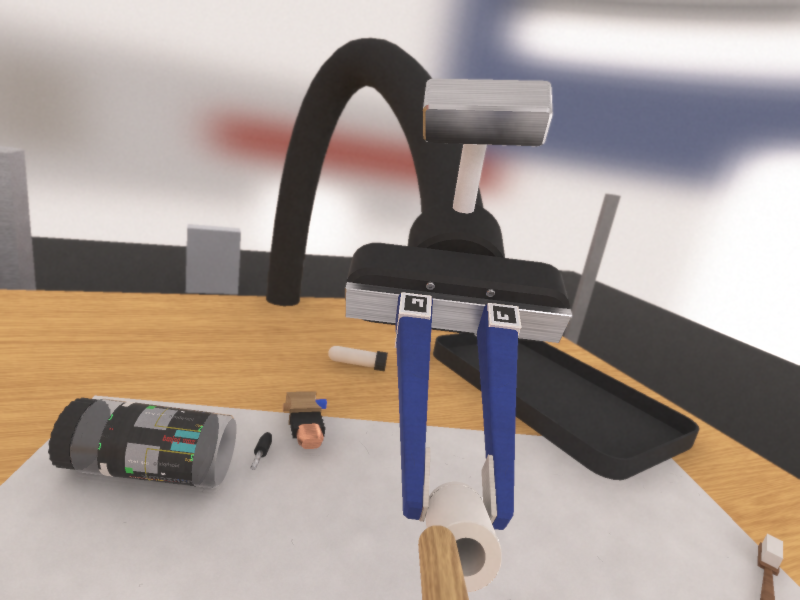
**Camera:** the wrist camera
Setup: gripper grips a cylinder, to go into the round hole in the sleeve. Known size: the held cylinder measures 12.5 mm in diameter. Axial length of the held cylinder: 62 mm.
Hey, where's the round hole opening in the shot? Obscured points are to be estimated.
(466, 557)
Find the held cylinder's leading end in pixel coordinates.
(436, 542)
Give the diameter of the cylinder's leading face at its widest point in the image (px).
30
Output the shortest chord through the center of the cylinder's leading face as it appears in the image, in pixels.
30
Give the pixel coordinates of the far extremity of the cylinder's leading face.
(439, 556)
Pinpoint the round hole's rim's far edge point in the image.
(470, 575)
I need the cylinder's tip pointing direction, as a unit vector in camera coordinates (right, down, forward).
[0.00, -0.01, 1.00]
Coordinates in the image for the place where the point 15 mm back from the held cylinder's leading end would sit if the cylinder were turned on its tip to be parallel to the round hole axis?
(440, 568)
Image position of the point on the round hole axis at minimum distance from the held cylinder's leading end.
(467, 563)
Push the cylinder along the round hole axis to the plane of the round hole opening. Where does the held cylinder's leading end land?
(435, 536)
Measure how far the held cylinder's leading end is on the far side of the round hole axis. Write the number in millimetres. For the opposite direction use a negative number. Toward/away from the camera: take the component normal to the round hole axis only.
-9.1
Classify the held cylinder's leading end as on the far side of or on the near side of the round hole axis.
near side
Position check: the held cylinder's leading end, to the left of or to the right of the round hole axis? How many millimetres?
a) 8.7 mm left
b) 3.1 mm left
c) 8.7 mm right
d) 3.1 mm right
a
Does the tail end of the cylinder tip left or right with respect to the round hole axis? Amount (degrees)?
0°
